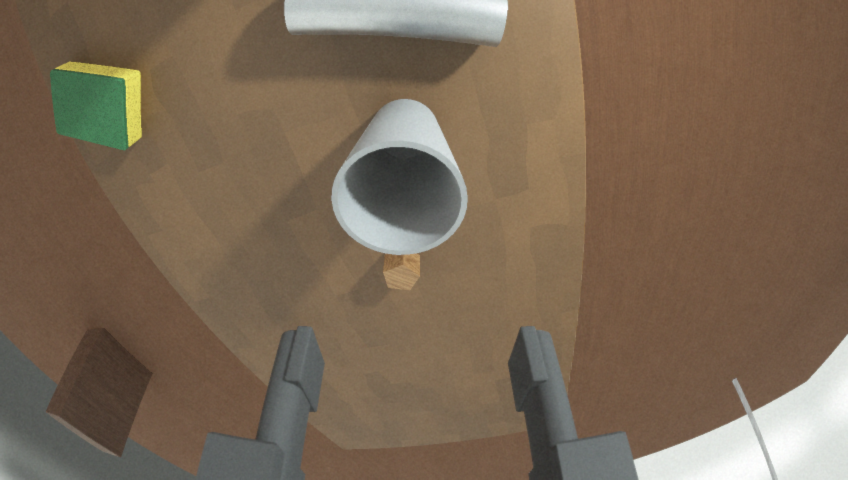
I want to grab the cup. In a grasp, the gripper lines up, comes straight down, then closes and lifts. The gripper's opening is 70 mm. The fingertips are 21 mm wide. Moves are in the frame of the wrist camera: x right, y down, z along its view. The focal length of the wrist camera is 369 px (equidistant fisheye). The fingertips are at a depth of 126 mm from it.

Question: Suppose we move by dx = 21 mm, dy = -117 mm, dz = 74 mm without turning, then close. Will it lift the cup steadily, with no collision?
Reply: No

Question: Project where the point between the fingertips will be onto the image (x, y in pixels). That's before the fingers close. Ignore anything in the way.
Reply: (455, 101)

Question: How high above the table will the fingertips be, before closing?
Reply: 79 mm

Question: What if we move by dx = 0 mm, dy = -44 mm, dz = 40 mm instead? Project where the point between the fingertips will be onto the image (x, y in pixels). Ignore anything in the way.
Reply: (417, 227)

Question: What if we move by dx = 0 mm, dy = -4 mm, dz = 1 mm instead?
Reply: (416, 335)
